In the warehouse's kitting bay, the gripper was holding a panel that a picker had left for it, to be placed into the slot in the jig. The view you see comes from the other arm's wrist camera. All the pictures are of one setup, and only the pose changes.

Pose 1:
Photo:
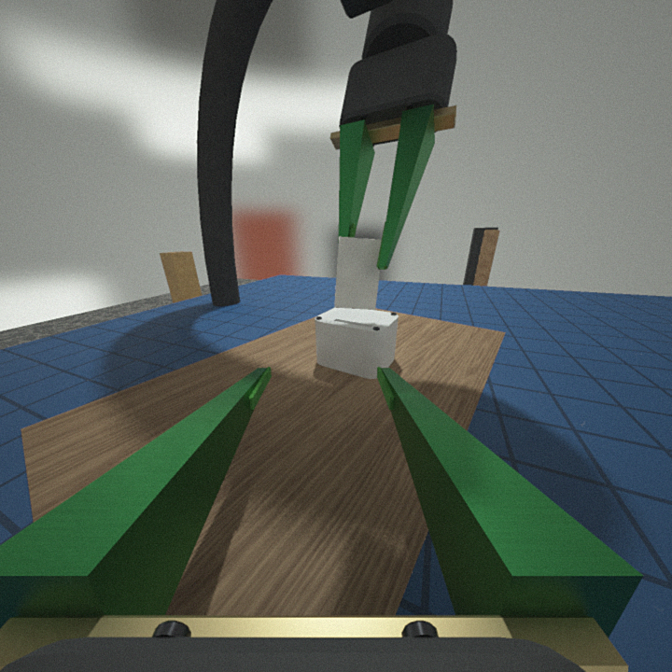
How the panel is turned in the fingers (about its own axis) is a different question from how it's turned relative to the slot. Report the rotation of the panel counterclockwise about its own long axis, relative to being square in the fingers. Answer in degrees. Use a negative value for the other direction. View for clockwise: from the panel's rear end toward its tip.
28.0
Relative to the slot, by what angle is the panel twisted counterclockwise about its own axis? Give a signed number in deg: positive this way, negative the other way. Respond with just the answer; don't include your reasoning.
31.6
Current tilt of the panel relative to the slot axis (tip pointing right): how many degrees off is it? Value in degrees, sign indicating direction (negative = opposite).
-4.1
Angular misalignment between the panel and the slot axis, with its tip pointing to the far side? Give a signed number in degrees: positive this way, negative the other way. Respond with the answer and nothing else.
-4.9
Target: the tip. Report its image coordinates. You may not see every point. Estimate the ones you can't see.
(354, 308)
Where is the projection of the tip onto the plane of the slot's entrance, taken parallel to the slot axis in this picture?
(354, 321)

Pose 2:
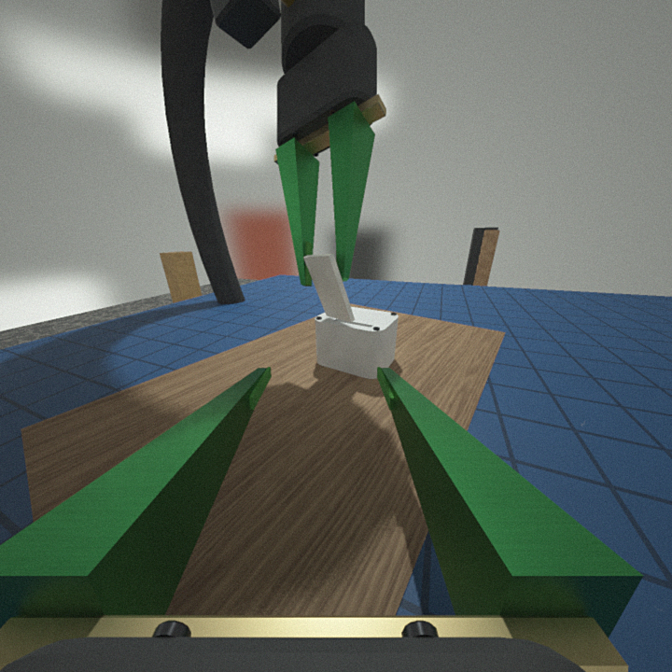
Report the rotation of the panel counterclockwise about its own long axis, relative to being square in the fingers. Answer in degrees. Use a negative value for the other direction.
-21.1
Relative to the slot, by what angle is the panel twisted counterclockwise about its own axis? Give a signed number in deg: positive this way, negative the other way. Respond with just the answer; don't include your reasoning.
-21.1
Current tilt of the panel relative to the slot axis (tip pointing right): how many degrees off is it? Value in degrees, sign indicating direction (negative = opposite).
17.6
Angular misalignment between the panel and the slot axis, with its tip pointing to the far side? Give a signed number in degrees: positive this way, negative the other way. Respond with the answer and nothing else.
8.9
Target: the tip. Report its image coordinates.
(340, 318)
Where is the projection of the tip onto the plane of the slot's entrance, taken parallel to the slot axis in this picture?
(340, 322)

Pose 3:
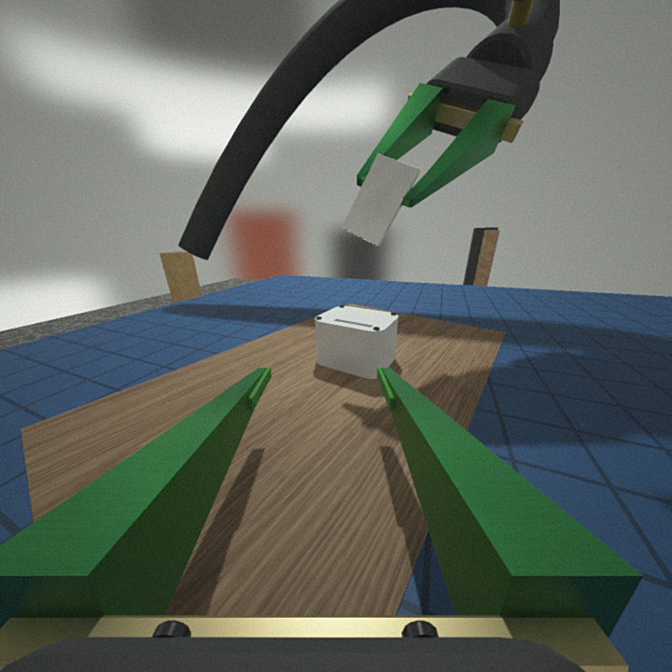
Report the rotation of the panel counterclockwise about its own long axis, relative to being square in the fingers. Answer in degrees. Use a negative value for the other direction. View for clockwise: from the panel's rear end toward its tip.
0.0
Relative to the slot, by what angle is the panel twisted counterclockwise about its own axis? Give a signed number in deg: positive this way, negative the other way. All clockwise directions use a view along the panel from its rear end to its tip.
0.3
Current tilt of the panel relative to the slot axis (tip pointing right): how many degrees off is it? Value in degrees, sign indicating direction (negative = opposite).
-28.1
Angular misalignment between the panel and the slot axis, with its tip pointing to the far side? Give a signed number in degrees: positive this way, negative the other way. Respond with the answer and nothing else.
-6.1
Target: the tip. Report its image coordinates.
(360, 236)
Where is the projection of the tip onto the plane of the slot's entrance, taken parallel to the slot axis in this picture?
(357, 319)

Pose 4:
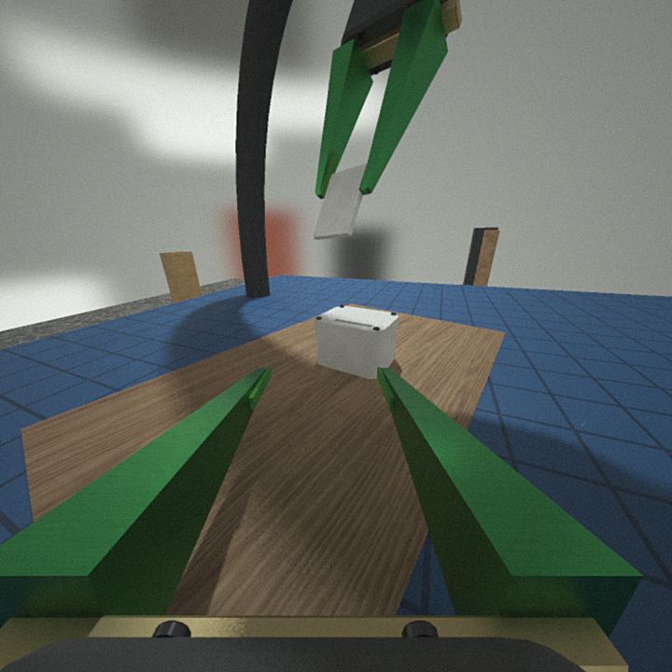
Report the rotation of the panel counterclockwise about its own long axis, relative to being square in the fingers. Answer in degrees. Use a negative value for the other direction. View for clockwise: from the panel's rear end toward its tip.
-2.0
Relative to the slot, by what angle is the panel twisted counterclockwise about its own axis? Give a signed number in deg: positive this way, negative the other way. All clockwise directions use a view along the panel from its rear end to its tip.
-9.9
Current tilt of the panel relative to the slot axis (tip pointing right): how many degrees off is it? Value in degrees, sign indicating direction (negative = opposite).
-15.7
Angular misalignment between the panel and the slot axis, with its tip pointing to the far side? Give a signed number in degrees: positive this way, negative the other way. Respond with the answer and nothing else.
-29.0
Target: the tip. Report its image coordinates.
(330, 236)
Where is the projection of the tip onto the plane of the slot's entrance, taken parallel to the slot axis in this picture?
(332, 323)

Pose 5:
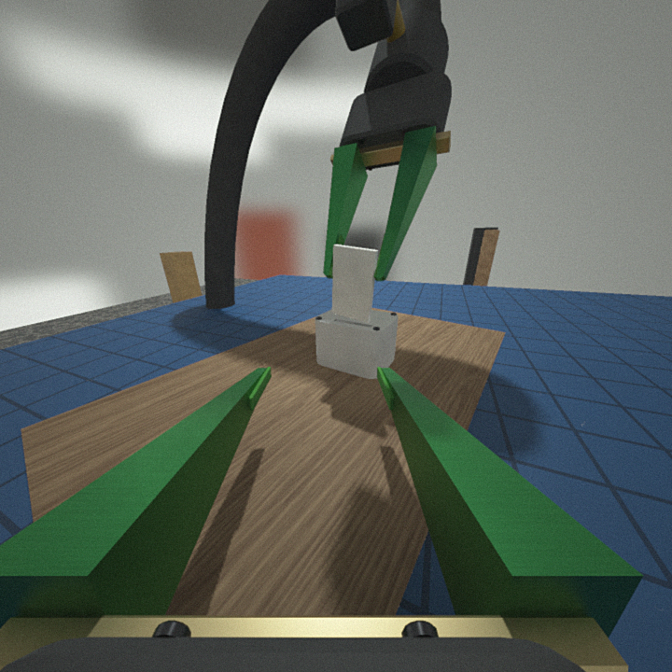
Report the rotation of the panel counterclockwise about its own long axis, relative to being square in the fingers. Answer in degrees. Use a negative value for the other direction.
-5.2
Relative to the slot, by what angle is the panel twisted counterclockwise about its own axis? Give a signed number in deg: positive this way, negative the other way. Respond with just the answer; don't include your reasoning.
-2.7
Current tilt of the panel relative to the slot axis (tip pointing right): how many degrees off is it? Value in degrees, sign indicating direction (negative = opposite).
-2.7
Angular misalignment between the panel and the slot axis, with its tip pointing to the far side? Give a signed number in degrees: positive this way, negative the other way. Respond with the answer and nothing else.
7.0
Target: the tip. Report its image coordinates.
(350, 317)
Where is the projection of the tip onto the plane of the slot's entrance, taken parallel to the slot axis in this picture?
(350, 324)

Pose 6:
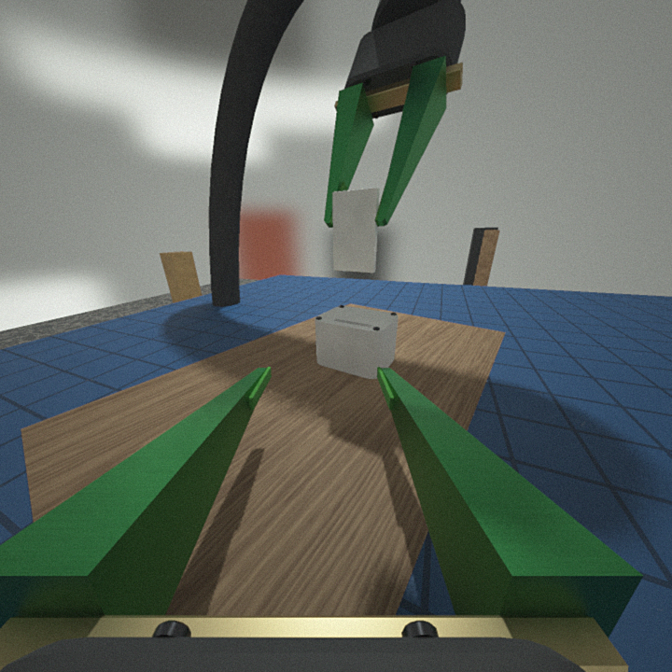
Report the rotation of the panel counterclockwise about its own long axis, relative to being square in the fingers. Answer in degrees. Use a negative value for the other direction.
0.0
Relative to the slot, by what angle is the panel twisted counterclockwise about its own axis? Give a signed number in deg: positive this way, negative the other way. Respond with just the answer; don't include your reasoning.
0.0
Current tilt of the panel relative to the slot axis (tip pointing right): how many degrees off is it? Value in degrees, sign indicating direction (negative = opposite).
0.0
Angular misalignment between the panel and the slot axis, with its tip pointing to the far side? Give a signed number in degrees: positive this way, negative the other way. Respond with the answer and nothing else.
0.0
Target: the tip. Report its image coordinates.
(353, 271)
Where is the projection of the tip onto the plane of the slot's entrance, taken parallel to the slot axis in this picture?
(352, 322)

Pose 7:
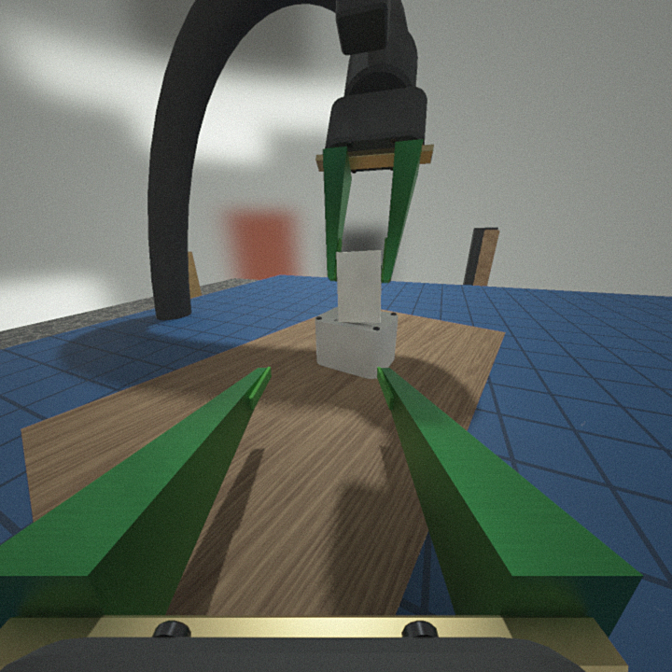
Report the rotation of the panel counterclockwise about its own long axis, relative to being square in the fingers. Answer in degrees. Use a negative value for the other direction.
-2.6
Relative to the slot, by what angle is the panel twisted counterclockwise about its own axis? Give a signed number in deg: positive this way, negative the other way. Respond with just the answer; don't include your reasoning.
14.5
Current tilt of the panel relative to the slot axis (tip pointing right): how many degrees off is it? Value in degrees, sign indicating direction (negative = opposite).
1.8
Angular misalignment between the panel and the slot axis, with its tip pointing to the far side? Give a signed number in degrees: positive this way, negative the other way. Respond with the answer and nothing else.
-8.0
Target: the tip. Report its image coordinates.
(359, 322)
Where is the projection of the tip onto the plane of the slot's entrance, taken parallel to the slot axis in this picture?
(359, 325)

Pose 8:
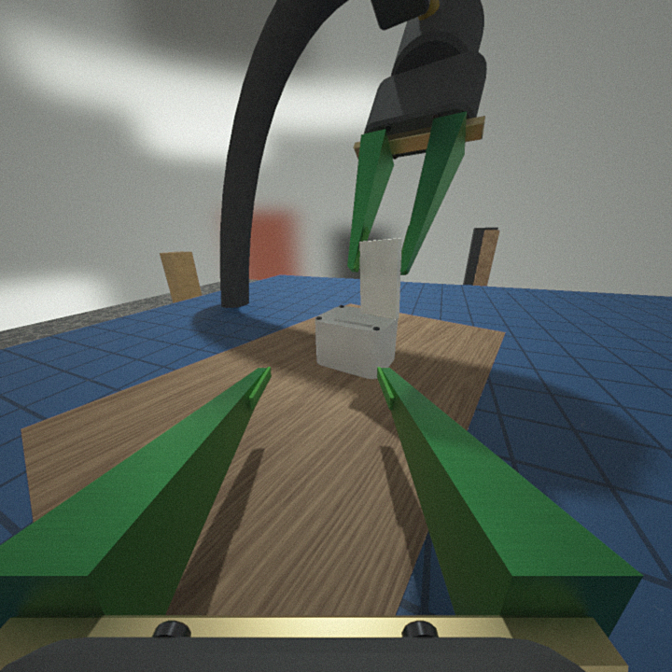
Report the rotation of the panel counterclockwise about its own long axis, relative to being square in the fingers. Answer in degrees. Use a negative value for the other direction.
-18.1
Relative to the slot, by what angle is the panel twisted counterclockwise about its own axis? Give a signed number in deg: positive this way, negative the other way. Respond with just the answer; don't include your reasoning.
-18.0
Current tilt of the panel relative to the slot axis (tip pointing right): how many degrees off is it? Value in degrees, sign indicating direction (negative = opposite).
2.8
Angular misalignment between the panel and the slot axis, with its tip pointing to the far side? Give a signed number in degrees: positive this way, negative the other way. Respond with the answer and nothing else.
-3.7
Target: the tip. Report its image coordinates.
(378, 315)
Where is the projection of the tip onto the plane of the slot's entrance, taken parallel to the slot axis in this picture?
(378, 328)
